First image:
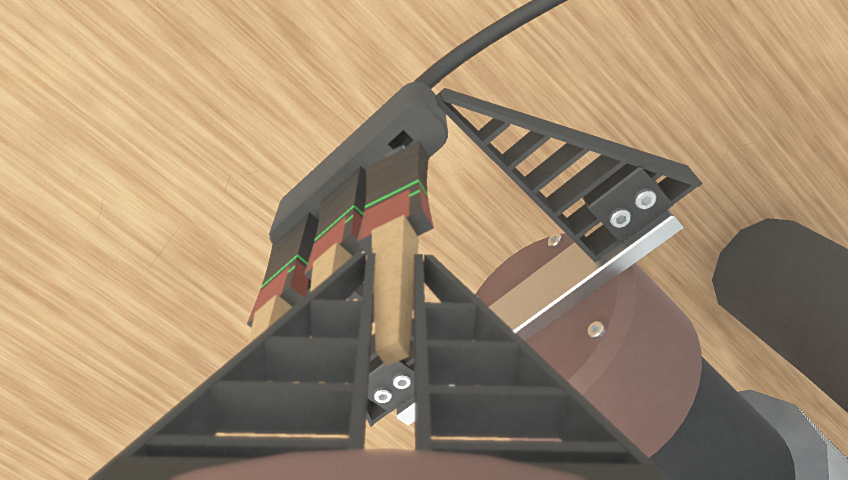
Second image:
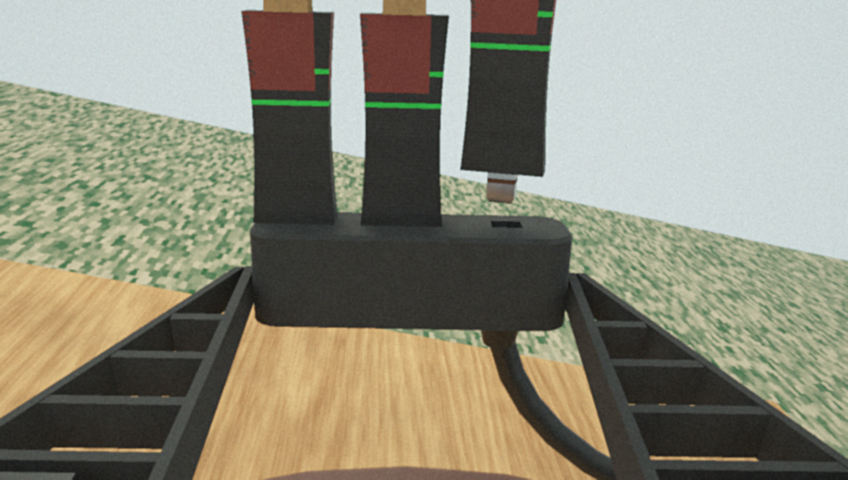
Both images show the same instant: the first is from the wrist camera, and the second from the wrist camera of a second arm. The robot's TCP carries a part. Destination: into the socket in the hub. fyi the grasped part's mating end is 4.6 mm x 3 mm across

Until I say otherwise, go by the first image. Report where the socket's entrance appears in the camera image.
[400, 142]
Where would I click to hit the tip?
[397, 153]
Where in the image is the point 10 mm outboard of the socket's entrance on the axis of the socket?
[400, 159]
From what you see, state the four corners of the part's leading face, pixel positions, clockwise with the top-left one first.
[388, 152], [402, 145], [407, 154], [393, 161]
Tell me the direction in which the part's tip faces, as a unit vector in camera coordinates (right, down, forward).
[-0.02, -0.49, 0.87]
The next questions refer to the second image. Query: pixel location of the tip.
[501, 200]
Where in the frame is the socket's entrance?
[506, 224]
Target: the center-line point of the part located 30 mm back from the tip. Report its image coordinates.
[512, 10]
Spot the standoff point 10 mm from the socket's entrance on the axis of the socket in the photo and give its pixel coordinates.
[510, 166]
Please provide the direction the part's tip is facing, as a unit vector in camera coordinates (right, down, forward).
[-0.02, 0.94, 0.34]
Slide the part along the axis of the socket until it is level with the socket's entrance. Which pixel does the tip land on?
[499, 224]
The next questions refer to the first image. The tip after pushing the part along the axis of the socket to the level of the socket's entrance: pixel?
[397, 146]
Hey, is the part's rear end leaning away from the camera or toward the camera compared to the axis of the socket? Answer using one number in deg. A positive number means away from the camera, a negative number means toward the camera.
0
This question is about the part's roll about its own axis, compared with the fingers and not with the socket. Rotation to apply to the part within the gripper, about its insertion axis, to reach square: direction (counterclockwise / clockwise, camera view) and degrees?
clockwise, 30°
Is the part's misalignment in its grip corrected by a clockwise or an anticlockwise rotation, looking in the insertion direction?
Clockwise
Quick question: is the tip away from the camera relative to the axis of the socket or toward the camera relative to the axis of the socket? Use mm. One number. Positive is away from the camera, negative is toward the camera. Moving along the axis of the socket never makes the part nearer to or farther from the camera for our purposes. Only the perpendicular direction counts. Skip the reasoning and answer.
+1.1
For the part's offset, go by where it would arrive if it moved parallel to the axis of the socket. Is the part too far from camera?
Yes
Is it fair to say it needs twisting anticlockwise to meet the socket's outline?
Yes
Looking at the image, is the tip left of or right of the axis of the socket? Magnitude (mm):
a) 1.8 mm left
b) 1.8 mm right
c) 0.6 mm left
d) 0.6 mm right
c
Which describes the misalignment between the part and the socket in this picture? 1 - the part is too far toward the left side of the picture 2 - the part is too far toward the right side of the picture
1
